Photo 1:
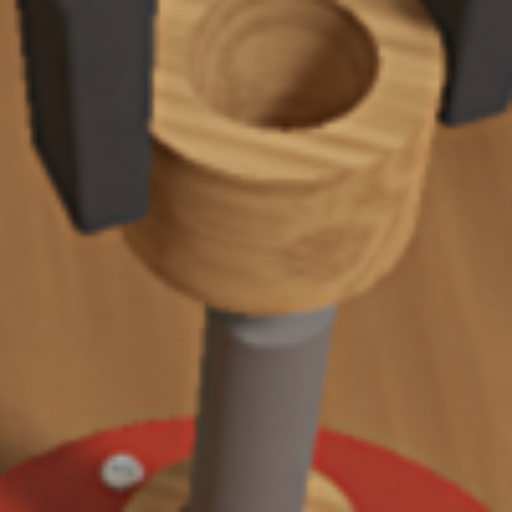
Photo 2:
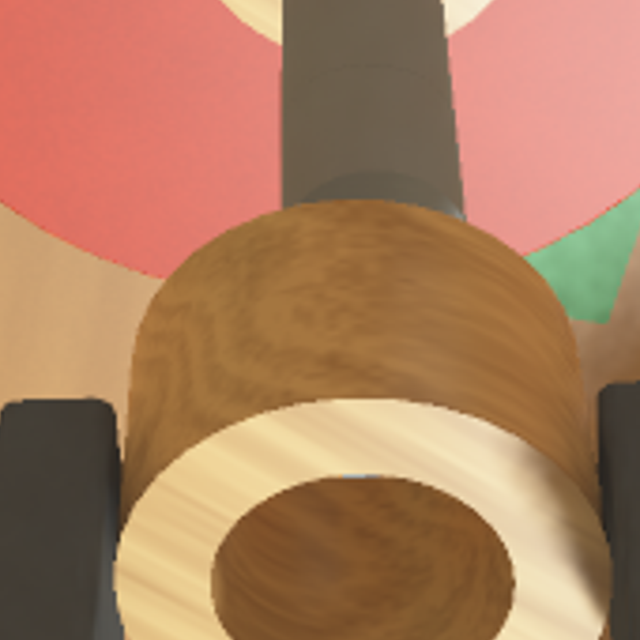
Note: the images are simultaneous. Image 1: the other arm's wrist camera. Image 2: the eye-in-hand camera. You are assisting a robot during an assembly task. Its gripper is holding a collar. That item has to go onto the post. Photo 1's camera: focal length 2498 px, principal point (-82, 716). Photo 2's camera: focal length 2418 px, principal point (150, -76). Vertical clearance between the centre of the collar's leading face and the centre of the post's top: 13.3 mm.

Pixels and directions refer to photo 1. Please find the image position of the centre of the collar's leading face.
(264, 199)
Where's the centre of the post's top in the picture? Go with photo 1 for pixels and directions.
(271, 295)
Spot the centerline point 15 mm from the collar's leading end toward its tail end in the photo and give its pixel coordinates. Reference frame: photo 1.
(278, 78)
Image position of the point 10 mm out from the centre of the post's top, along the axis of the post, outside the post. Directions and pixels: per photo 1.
(280, 223)
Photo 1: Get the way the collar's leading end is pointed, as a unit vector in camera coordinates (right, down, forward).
[0.04, 0.50, 0.86]
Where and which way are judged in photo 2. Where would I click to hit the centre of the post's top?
(374, 246)
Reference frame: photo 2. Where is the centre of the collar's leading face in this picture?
(353, 375)
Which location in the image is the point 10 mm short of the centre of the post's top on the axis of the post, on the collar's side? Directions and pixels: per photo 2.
(379, 346)
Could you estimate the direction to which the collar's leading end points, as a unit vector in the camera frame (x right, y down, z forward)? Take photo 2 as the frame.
[0.05, -0.51, 0.86]
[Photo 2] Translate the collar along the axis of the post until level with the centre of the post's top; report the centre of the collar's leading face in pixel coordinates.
(348, 240)
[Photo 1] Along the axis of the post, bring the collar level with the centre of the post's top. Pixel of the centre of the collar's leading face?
(253, 295)
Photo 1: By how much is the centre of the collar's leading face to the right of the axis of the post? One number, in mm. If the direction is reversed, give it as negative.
-1.8
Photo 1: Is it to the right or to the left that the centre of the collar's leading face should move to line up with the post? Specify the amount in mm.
Right, 1.8 mm
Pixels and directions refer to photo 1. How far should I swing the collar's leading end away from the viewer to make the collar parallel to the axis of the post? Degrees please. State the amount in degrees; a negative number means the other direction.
0
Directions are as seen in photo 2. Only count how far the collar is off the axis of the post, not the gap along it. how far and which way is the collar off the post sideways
1.7 mm left
